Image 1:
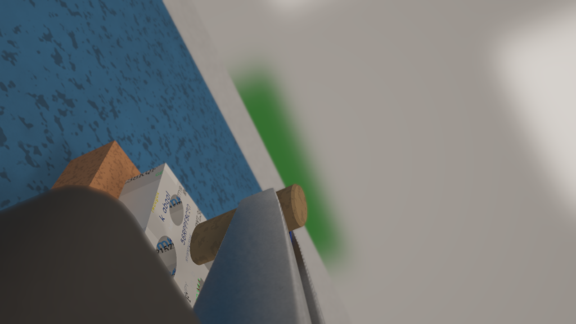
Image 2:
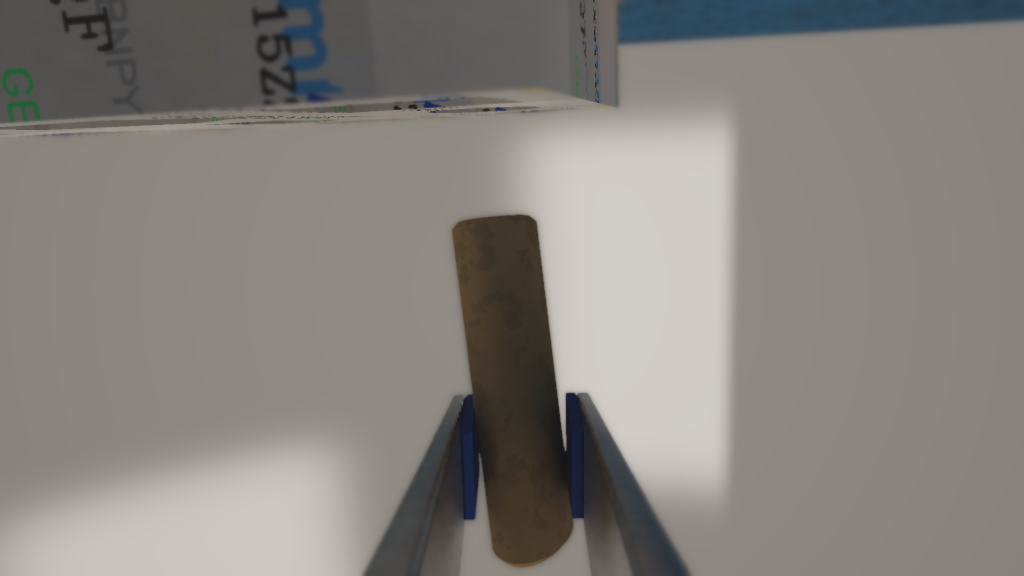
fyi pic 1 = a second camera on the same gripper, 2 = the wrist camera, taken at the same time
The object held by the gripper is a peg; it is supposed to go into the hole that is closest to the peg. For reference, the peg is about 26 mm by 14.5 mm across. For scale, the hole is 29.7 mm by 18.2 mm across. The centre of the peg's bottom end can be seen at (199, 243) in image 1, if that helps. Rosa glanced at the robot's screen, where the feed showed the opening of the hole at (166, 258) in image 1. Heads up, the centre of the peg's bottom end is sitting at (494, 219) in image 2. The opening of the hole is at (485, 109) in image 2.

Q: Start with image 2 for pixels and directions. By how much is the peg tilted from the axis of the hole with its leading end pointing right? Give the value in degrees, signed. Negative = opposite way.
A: -4

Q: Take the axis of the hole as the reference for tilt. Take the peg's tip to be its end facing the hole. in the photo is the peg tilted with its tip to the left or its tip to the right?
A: left

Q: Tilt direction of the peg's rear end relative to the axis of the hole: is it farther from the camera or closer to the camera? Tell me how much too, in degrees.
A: Closer, 10°

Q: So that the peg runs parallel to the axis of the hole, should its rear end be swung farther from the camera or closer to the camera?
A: Farther

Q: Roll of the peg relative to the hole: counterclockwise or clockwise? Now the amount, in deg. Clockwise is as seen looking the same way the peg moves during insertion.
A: Clockwise, 1°

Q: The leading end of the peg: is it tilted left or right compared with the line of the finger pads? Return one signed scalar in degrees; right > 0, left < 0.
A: -6

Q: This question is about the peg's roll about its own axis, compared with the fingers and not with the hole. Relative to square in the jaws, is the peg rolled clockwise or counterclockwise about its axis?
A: Counterclockwise
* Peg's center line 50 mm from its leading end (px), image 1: (285, 209)
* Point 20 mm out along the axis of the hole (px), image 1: (201, 244)
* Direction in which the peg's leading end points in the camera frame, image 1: [-0.87, 0.38, 0.31]
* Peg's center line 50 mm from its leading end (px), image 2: (528, 494)
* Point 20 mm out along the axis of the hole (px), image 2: (492, 226)
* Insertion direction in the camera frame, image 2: [-0.05, -0.97, -0.22]
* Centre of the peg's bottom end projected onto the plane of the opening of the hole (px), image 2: (488, 109)
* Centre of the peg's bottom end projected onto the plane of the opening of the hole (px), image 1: (166, 257)
